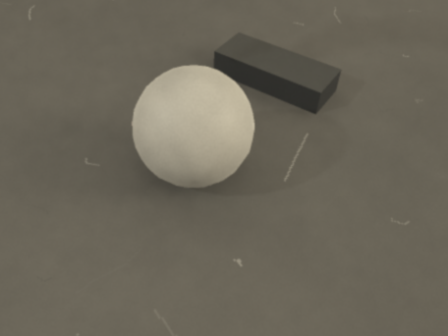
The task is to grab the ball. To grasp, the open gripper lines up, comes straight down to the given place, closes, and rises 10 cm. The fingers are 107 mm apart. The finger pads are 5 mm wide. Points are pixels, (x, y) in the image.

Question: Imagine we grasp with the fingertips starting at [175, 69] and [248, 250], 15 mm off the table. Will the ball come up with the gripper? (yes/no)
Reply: yes
